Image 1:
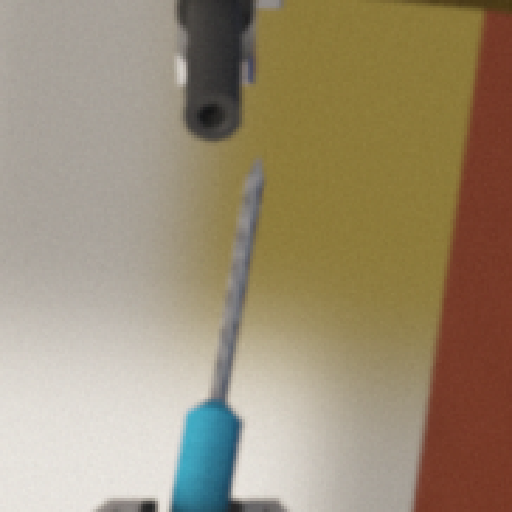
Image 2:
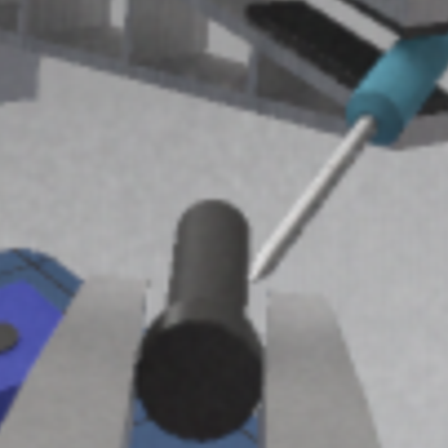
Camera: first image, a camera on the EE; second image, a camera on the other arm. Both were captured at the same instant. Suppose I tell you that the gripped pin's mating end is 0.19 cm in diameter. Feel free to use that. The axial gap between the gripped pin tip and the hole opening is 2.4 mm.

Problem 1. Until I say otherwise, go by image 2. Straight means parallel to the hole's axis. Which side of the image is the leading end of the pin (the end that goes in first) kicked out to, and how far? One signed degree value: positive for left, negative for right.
21.4°
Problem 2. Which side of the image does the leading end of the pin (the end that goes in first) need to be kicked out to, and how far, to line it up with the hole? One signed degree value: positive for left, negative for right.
-21.4°
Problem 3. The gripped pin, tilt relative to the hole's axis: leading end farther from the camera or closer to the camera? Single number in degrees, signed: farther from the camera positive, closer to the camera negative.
+9.3
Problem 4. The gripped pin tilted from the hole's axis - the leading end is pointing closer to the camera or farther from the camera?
farther
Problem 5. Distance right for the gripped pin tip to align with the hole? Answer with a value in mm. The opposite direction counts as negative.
-4
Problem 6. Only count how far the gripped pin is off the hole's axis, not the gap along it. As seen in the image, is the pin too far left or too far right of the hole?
Too far right
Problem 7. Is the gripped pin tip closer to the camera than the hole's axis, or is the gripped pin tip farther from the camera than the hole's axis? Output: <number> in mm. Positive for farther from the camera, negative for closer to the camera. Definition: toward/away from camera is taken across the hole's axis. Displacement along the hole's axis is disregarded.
+5
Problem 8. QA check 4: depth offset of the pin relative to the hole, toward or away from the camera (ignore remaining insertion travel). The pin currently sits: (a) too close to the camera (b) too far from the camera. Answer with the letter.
b
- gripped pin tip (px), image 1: [259, 157]
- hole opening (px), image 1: [212, 117]
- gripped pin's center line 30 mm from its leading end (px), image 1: [215, 412]
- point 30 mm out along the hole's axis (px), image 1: [208, 307]
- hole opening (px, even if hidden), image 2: [213, 235]
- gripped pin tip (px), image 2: [250, 283]
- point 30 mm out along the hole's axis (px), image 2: [225, 105]
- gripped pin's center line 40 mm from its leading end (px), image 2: [405, 76]
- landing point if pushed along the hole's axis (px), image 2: [250, 295]
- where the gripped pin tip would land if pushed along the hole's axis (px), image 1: [258, 144]
